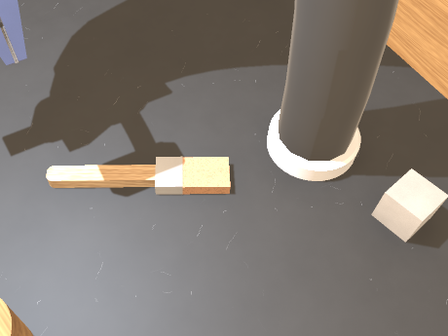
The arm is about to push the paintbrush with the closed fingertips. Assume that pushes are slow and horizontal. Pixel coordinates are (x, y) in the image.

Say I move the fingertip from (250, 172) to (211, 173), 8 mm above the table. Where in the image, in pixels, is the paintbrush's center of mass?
(151, 175)

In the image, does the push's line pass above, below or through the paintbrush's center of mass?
Through it

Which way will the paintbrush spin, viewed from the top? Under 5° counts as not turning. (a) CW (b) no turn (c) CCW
b
